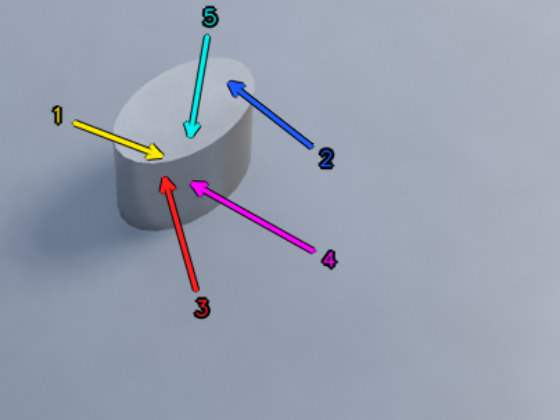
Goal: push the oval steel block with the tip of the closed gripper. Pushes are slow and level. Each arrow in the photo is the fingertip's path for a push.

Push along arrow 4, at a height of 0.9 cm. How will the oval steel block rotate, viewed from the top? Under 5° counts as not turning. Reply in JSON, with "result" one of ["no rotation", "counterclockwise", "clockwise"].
{"result": "clockwise"}
